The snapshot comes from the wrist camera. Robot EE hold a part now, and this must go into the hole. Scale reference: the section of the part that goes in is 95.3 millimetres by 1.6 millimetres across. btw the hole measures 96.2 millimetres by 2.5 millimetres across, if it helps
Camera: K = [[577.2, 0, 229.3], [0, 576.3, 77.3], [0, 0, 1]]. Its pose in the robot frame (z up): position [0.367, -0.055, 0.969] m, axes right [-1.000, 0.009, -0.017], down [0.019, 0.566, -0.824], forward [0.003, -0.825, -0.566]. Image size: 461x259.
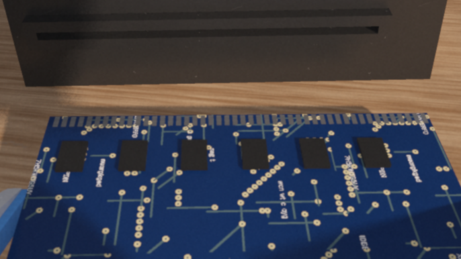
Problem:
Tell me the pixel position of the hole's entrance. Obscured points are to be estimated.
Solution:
(207, 33)

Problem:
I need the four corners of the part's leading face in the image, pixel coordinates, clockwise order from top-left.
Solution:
(59, 115), (417, 112), (416, 117), (60, 120)

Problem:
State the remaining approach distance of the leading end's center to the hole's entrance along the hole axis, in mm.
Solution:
26 mm

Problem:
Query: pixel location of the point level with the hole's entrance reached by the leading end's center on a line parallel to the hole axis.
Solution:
(238, 60)

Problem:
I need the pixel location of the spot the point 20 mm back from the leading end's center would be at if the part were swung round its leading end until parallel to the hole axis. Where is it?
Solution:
(243, 171)

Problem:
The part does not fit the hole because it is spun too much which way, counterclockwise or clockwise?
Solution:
clockwise

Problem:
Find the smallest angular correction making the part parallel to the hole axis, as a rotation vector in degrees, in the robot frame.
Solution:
[4, 0, -2]

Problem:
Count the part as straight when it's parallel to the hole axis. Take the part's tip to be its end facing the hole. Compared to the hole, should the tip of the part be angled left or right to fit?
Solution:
Right.

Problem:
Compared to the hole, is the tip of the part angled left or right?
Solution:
Left.

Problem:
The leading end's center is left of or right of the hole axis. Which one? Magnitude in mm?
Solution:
9 mm right

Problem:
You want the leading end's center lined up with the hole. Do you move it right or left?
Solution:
Left

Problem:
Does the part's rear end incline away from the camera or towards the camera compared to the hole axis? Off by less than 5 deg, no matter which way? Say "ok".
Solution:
ok

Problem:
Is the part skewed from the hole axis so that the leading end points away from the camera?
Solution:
No

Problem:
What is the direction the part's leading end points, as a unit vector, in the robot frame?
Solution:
[0.03, -1.00, 0.07]

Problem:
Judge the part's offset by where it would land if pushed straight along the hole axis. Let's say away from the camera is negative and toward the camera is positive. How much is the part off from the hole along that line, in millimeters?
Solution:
-9 mm

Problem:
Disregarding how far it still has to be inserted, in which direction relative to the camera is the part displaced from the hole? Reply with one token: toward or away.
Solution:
away

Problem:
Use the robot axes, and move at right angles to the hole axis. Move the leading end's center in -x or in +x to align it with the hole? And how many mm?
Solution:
9 mm +x

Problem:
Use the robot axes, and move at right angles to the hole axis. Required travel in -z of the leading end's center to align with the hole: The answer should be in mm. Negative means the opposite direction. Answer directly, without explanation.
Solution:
-9
